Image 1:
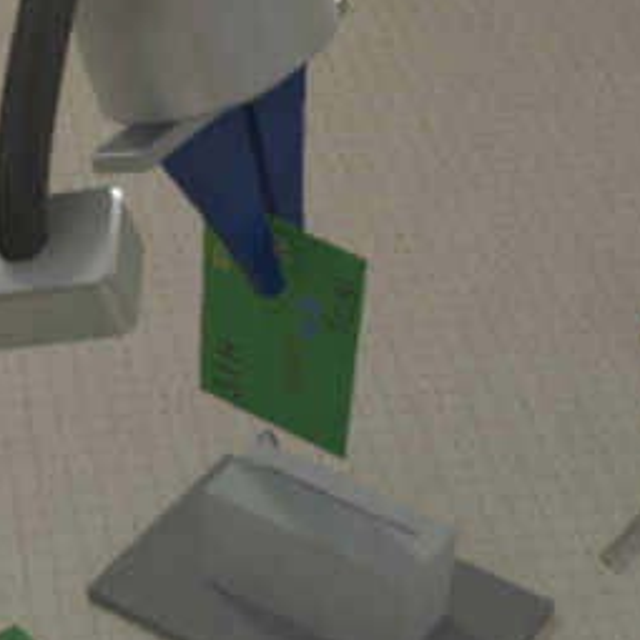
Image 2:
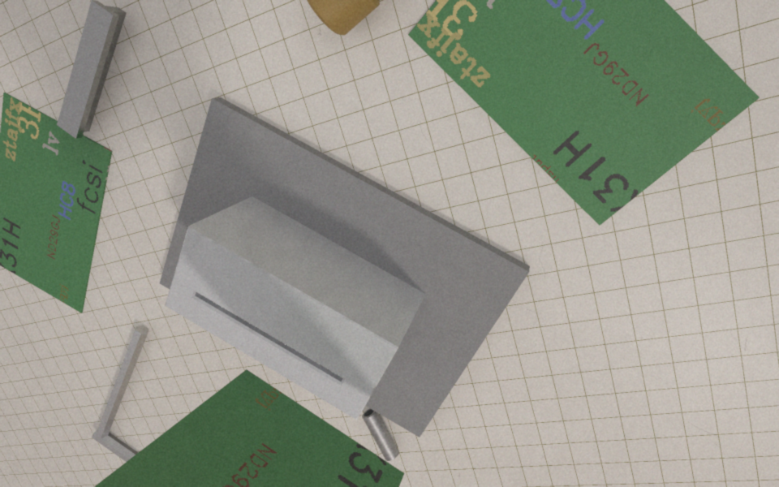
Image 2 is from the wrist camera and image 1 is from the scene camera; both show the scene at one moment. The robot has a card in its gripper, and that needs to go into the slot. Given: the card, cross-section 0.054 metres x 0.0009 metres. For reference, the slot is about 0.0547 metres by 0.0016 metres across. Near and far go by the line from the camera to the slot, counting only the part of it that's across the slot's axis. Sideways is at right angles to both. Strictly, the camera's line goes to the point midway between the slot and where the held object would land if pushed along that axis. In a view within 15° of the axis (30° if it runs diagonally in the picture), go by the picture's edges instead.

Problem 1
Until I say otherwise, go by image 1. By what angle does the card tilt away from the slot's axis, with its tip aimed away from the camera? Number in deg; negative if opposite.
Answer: 9
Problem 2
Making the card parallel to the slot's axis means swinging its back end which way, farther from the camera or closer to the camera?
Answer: Farther
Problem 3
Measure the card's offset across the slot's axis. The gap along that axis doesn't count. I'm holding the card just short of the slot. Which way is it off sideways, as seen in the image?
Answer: Left.
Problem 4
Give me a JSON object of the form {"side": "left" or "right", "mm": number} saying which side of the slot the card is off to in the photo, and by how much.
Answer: {"side": "left", "mm": 24.4}
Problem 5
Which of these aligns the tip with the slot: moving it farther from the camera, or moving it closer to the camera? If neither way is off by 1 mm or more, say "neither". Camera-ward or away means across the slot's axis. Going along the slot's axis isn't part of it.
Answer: Closer
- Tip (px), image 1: (270, 423)
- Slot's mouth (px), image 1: (341, 499)
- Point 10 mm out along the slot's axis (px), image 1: (344, 475)
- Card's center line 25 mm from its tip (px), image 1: (274, 369)
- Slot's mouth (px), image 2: (266, 337)
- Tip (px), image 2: (323, 420)
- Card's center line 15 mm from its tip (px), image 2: (300, 450)
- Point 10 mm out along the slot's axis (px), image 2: (249, 353)
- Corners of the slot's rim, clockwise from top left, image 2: (196, 293), (340, 378), (338, 382), (195, 297)
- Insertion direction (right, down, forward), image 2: [0.27, -0.33, 0.90]
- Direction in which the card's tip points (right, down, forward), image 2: [0.26, -0.18, 0.95]
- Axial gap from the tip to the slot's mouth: 15.0 mm
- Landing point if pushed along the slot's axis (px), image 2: (341, 389)
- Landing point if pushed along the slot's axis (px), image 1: (267, 459)
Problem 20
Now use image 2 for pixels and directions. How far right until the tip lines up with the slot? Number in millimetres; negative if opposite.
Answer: -28.8
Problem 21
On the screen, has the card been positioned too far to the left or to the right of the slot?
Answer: It has been positioned too far to the right.
